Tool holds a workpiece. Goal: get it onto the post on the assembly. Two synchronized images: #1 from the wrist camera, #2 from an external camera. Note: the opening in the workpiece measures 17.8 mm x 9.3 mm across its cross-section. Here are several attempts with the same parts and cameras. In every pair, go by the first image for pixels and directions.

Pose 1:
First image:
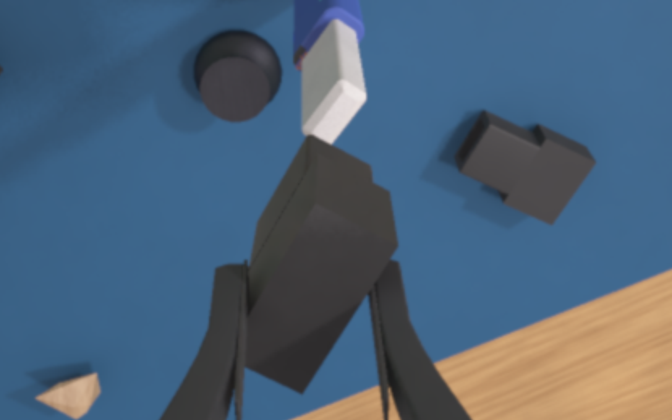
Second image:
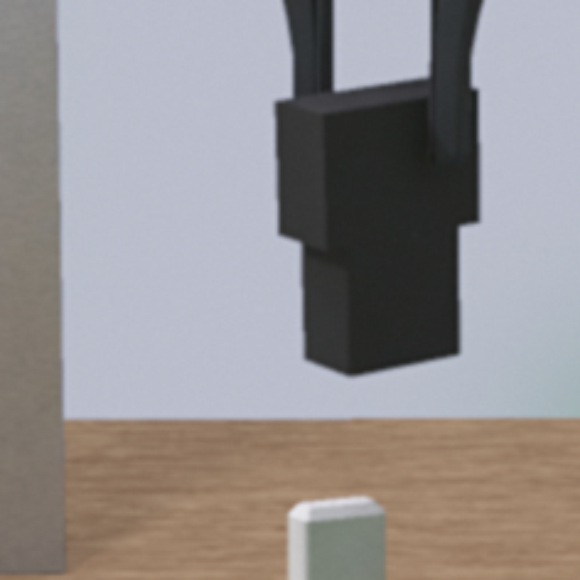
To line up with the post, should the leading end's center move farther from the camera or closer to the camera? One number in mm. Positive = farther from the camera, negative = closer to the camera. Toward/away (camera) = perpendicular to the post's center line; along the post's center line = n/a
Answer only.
-6.8
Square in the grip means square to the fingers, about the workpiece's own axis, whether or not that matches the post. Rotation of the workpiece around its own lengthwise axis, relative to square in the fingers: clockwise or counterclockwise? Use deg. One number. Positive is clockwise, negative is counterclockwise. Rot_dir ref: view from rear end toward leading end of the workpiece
30
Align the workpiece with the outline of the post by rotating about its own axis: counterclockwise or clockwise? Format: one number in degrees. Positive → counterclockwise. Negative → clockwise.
-6
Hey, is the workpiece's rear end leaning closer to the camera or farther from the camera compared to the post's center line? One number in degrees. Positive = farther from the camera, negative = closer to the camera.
-6
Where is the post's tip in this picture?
[334, 117]
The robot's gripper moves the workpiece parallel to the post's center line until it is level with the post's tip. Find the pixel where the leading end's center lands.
[312, 145]

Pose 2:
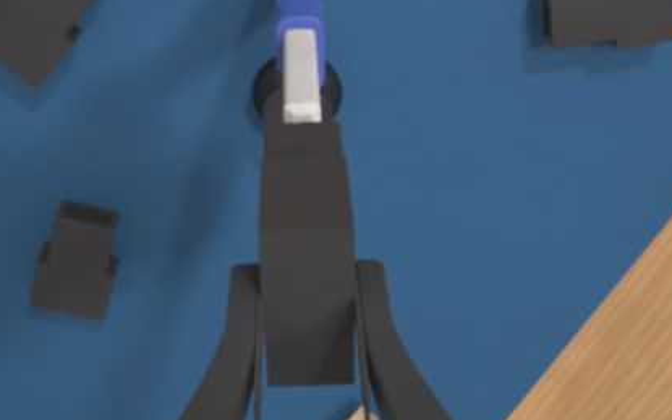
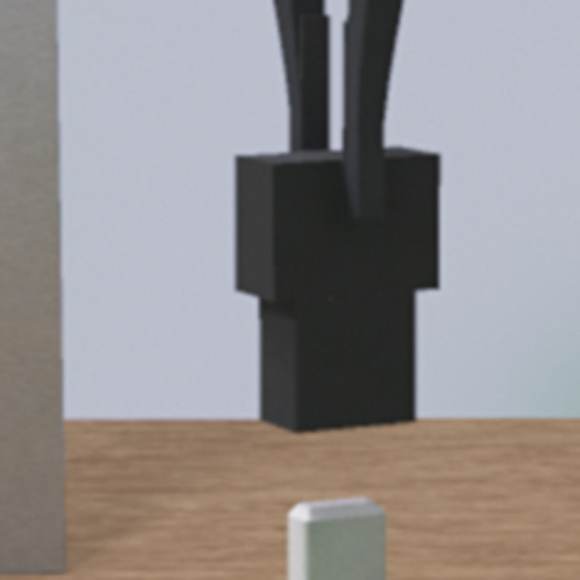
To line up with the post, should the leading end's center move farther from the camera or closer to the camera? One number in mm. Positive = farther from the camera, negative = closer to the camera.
0.0
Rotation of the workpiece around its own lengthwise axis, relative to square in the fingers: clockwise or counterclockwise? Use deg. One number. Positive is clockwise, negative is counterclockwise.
0
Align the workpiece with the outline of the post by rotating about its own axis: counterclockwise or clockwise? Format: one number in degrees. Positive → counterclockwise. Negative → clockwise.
0
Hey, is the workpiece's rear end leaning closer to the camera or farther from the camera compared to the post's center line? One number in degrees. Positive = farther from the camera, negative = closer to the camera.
0
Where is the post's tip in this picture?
[303, 141]
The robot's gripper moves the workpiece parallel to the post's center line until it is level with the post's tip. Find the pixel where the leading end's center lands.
[303, 141]

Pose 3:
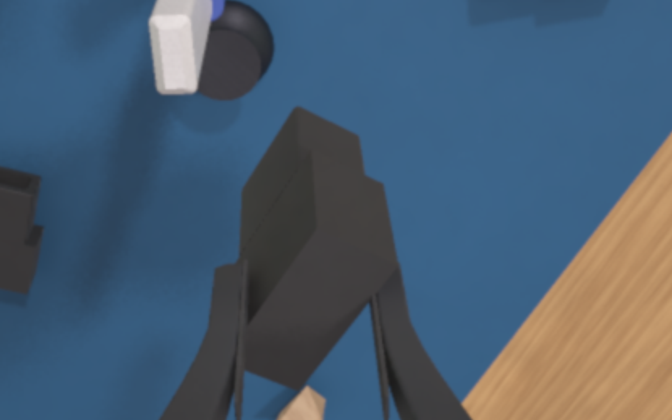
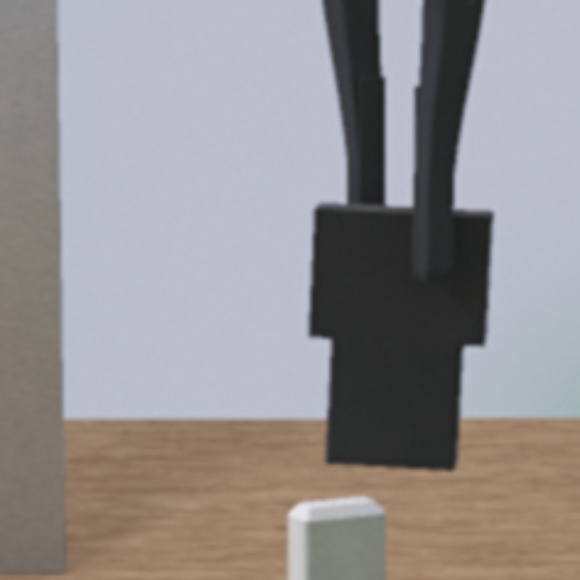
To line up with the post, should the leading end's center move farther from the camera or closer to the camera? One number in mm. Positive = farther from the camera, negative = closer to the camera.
-19.6
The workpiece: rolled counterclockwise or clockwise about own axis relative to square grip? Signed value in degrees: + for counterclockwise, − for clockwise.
-32
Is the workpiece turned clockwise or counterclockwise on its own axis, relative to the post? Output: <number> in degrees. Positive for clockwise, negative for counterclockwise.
32
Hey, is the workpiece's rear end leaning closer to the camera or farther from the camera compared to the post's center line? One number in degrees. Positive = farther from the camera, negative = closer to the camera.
3
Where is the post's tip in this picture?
[172, 59]
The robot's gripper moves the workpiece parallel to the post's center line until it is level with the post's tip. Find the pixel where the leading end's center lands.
[299, 162]

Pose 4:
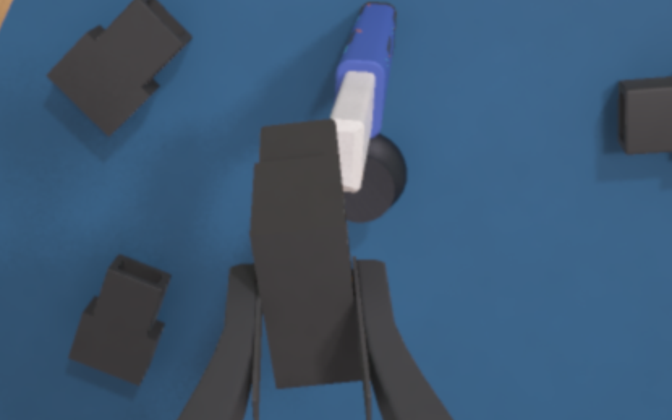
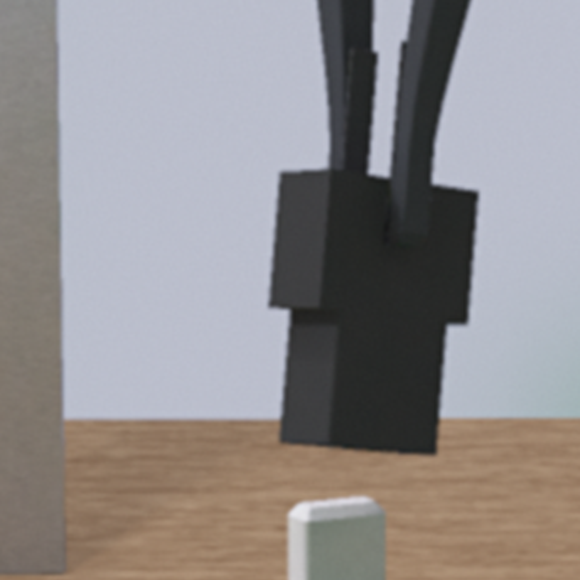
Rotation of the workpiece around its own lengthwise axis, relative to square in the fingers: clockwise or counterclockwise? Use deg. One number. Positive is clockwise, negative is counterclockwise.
-5
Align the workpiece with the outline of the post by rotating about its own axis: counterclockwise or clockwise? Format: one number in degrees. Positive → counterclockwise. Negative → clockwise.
-9
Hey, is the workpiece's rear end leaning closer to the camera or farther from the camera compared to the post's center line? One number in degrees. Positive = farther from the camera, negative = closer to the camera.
7
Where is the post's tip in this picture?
[343, 158]
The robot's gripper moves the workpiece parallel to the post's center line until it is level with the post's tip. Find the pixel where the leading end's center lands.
[310, 157]

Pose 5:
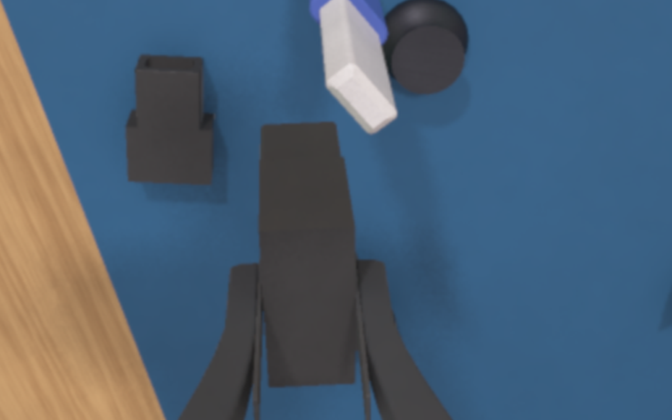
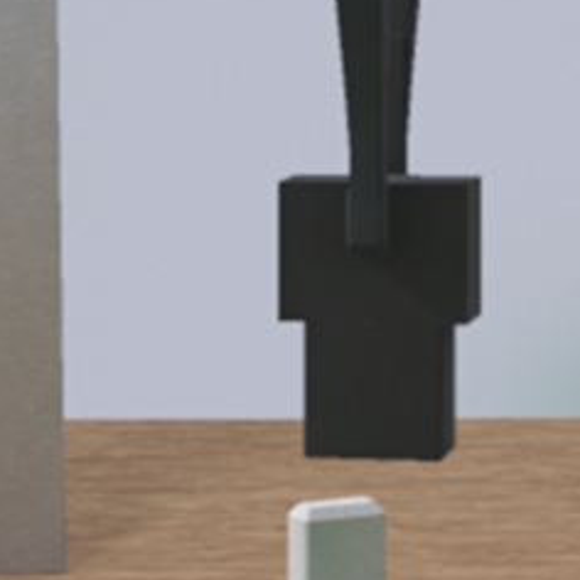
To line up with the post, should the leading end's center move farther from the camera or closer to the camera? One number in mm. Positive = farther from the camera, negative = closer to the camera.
-9.2
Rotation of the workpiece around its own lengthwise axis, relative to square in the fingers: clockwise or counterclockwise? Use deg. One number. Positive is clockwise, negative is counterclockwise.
0
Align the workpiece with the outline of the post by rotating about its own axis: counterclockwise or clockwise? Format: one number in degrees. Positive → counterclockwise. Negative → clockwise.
38
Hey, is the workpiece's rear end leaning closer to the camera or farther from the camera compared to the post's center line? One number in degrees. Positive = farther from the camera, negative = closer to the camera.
0
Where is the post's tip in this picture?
[362, 103]
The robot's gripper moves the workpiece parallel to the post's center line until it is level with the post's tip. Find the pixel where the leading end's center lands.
[299, 147]
